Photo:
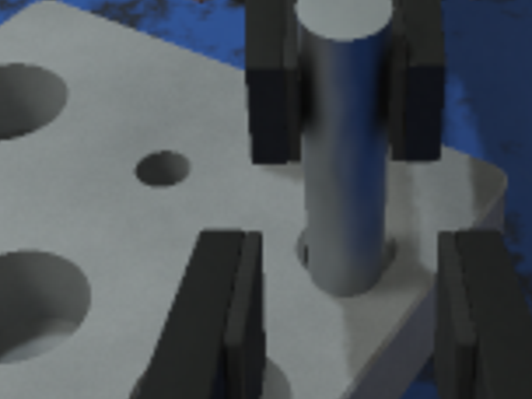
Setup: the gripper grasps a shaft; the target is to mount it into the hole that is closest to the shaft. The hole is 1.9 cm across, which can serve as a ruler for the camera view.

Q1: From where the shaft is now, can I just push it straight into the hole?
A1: Not yet. Swing the shaft's tail end 8.0 degrees farther from the camera, pivoting on its leading end. Move the shaft 7.2 mm farther from the camera. Then push it straight in.
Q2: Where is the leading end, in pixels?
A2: [345, 266]
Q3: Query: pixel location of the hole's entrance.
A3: [346, 247]
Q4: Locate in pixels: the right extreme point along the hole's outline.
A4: [389, 247]
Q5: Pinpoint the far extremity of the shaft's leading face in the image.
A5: [345, 236]
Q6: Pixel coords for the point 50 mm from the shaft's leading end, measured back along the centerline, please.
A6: [344, 104]
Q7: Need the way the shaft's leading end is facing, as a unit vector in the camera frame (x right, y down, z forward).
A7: [0.00, 0.64, 0.77]
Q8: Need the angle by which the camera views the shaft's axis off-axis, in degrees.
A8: 36.4 degrees
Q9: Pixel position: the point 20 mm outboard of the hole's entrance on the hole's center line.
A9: [346, 179]
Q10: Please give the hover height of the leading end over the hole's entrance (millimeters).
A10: 1.3 mm
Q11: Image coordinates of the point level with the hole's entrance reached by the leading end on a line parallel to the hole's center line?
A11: [345, 270]
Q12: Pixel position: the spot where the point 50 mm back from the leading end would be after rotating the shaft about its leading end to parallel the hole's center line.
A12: [345, 80]
